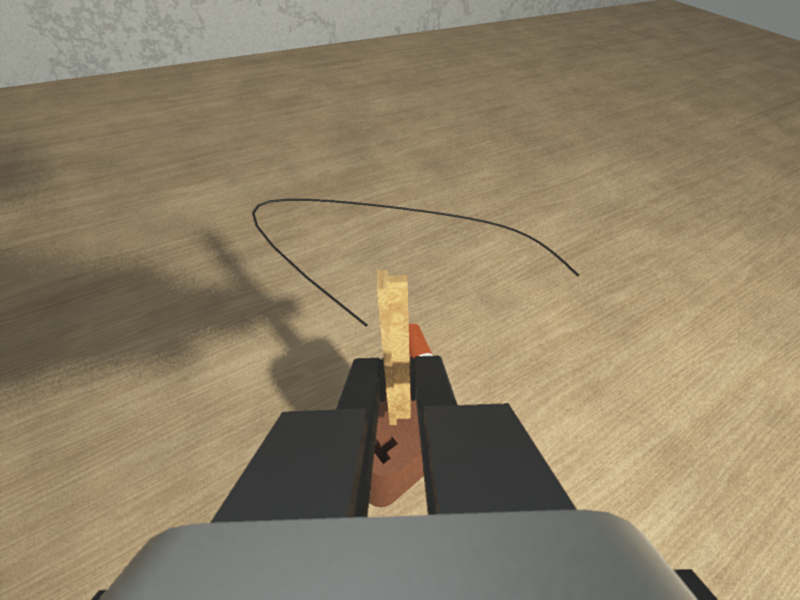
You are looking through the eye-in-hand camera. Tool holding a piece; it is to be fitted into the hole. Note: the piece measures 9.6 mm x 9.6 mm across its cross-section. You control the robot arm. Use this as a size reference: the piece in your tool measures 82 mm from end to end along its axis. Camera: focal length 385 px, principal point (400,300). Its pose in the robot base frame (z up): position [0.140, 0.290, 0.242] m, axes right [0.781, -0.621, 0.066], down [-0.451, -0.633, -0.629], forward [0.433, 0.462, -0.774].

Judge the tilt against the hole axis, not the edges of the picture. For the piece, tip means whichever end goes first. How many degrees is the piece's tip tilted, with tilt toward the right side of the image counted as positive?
7°

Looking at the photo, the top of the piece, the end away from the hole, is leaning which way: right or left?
left

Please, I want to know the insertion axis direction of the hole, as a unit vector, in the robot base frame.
[0.00, 0.00, -1.00]

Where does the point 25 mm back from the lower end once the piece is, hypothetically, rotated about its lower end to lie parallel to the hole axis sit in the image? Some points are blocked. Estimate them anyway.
(404,391)

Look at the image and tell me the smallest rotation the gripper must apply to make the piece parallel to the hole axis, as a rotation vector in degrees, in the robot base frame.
[10, -1, 0]

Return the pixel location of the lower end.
(400,415)

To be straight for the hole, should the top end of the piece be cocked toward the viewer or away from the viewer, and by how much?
Toward the viewer, 8°

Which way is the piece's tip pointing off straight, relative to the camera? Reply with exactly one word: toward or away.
toward

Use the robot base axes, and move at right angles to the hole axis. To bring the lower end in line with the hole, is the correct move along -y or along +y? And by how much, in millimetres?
6.0 mm -y

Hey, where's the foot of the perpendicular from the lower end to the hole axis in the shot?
(385,442)

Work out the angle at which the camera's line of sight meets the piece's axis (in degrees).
31

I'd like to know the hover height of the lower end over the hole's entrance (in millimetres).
6.0

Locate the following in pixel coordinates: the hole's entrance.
(385,447)

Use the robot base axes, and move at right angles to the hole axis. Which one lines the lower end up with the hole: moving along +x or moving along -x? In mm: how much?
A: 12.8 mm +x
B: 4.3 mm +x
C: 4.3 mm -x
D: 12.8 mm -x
D

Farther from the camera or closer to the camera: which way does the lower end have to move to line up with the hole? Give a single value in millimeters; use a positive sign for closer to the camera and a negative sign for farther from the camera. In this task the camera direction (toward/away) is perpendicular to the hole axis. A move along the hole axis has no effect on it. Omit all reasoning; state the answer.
13.3

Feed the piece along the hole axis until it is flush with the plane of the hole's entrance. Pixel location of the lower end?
(399,420)

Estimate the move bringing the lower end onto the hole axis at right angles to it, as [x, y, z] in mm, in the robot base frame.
[-12.8, -6.0, 0.0]

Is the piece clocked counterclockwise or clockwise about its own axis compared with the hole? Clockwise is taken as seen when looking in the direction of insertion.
Clockwise

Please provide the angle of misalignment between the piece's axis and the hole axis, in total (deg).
10
